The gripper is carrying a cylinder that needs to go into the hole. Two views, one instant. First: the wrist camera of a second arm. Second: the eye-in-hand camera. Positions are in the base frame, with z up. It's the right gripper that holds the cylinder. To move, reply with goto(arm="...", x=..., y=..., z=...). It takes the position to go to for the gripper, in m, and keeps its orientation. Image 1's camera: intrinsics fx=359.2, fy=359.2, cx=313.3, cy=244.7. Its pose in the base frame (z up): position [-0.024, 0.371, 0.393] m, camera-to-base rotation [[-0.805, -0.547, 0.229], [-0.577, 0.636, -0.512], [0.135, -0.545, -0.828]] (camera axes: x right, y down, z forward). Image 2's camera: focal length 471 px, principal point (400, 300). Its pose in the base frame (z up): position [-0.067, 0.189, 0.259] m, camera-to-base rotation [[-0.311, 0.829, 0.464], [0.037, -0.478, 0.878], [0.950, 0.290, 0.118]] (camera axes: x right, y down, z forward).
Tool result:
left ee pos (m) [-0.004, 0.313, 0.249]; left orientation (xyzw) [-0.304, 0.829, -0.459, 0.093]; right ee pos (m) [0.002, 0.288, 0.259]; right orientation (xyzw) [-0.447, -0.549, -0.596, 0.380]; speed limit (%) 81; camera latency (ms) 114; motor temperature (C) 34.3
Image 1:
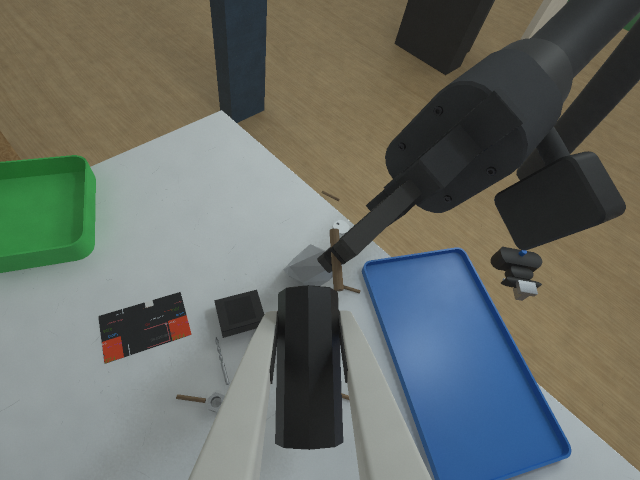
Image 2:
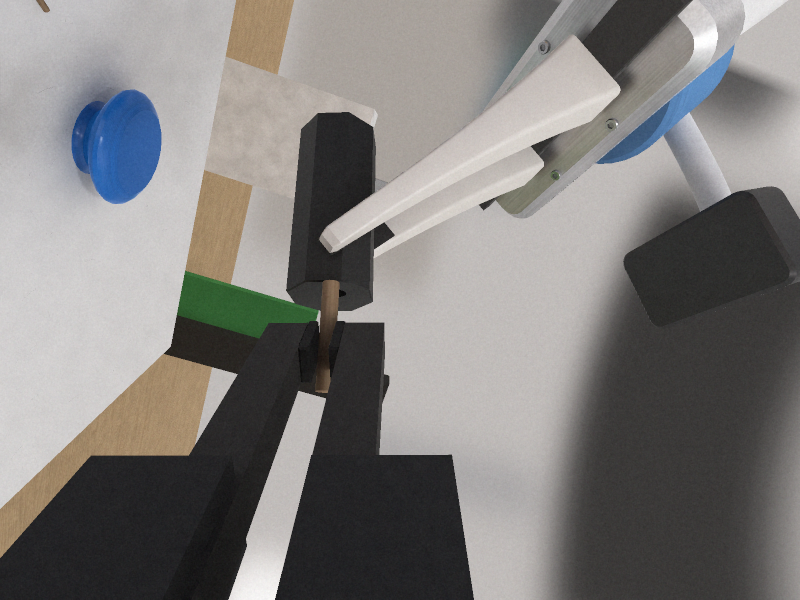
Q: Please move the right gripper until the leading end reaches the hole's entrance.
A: goto(arm="right", x=0.009, y=0.295, z=0.261)

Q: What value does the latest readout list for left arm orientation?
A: [-0.304, 0.829, -0.459, 0.093]
